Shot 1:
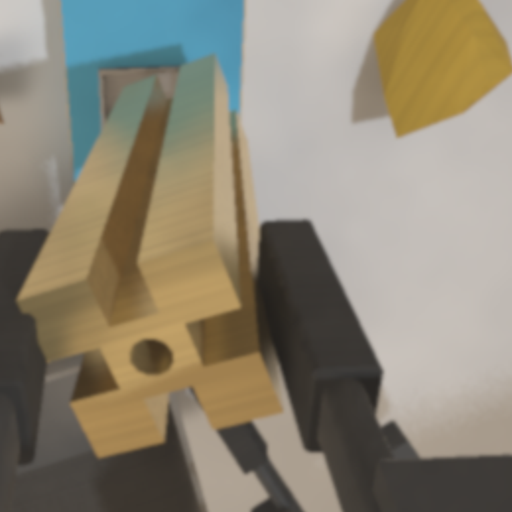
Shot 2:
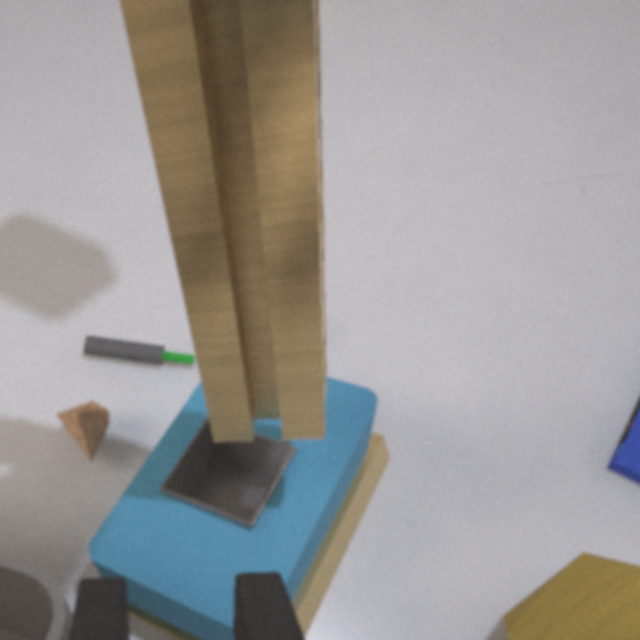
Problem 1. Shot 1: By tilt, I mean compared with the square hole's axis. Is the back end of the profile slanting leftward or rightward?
It slants leftward.
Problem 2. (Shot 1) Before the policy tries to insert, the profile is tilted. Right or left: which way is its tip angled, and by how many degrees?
Right, 7 degrees
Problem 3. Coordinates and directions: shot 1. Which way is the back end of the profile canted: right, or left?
It's canted left.
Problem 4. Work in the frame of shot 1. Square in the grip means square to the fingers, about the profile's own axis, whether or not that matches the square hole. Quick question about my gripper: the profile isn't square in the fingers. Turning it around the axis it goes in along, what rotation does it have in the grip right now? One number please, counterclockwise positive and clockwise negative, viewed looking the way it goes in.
21°
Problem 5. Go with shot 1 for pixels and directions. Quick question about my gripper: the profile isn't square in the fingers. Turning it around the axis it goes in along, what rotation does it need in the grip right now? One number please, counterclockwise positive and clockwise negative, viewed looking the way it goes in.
-21°
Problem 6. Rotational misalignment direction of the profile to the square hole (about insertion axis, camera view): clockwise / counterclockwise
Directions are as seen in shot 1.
counterclockwise
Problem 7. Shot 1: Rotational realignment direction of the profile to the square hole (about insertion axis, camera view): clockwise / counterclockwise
clockwise
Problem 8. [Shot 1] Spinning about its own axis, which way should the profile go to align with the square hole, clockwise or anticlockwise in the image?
It should go clockwise.
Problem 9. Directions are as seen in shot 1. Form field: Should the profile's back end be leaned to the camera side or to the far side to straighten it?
The back end should be leaned 7° to the far side.
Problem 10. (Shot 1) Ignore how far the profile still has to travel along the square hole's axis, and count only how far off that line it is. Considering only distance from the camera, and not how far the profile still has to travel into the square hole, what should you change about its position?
Move it farther from the camera
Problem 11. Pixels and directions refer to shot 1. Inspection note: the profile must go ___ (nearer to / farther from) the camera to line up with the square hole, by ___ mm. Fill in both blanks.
Farther from, 8 mm
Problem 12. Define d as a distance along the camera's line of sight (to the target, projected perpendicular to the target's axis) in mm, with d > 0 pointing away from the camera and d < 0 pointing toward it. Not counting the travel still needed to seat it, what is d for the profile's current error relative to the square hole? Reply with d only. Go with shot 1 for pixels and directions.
-8
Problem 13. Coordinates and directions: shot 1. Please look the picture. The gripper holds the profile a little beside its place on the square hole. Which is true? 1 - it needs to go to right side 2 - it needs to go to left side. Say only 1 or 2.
2
